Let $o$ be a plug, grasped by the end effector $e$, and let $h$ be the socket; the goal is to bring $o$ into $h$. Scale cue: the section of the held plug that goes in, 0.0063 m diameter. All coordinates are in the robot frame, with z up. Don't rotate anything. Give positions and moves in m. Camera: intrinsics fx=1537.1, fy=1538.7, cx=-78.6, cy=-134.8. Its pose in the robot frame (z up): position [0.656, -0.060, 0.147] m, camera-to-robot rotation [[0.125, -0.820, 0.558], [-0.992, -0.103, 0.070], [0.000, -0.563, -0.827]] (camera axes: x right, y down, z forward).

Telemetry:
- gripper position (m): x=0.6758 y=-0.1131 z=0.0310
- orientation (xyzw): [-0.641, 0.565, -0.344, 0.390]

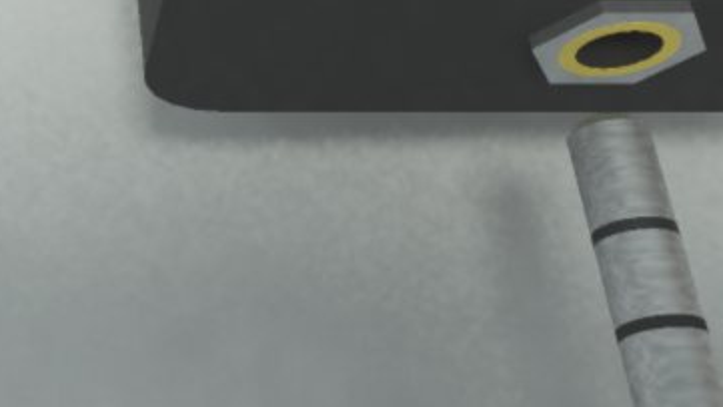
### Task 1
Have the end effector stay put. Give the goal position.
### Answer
x=0.6758 y=-0.1131 z=0.0310
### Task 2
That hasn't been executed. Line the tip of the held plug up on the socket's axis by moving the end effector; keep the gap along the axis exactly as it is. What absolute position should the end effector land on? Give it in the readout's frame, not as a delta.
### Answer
x=0.6761 y=-0.1154 z=0.0321
